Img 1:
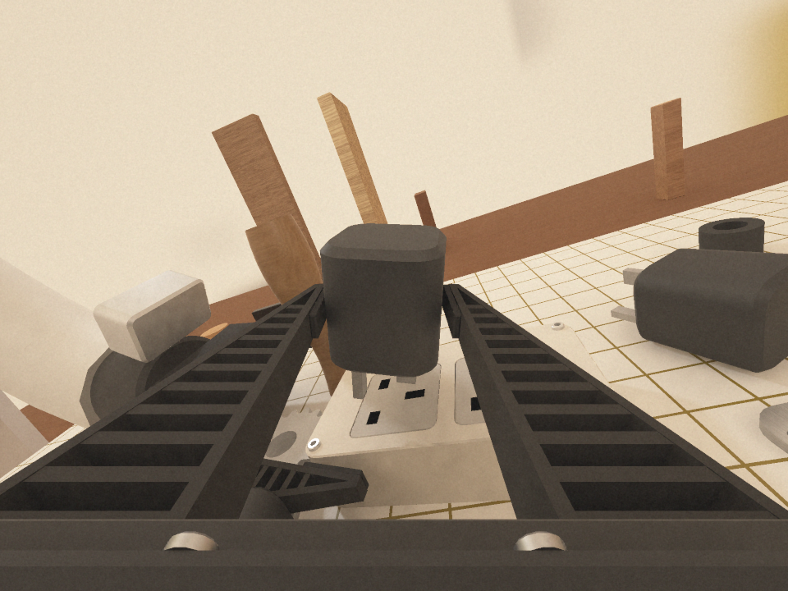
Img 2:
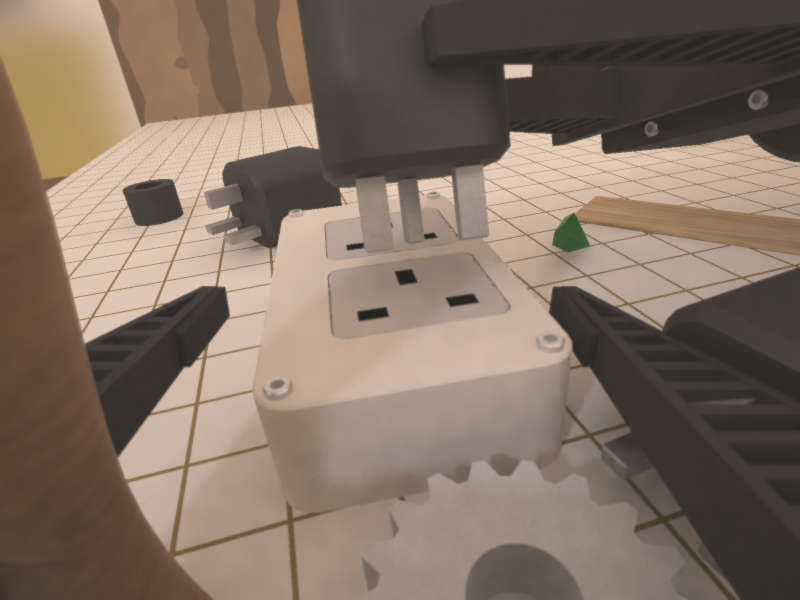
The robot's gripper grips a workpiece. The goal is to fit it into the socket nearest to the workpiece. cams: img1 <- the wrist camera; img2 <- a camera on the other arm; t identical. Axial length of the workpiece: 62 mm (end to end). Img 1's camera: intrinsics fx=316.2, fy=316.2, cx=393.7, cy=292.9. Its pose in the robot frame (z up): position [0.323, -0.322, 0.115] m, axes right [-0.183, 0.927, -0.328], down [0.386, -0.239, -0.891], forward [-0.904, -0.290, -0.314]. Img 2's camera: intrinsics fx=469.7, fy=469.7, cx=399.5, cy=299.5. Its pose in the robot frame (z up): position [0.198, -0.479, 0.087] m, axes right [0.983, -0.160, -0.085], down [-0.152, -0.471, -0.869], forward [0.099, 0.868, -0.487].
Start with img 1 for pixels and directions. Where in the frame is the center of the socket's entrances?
(398, 396)
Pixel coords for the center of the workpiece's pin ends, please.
(388, 379)
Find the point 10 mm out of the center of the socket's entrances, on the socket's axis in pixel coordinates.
(391, 378)
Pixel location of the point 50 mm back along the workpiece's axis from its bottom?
(388, 267)
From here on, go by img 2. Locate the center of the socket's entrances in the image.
(410, 289)
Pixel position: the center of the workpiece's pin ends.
(419, 243)
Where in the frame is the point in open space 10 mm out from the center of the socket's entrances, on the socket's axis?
(407, 253)
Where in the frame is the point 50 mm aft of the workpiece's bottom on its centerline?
(393, 26)
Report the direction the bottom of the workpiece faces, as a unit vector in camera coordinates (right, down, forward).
[0.12, 0.98, 0.17]
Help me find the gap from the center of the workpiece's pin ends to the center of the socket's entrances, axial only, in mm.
12.2 mm
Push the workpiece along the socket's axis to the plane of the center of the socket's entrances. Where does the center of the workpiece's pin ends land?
(422, 286)
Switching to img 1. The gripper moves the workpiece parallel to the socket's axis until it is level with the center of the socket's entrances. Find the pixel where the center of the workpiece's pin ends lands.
(398, 401)
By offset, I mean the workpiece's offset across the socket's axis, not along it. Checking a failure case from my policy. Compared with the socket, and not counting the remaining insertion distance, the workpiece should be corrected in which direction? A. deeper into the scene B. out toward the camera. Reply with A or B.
A
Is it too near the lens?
Yes
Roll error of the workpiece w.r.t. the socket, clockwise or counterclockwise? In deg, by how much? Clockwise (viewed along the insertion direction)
counterclockwise, 0.9°
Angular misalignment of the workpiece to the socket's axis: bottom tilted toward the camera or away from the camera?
away
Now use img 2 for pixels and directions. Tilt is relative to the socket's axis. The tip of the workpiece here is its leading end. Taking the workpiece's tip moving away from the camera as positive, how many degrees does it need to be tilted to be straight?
19.4°
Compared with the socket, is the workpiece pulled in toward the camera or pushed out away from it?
Pushed out
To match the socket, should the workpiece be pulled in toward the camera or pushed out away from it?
Pulled in
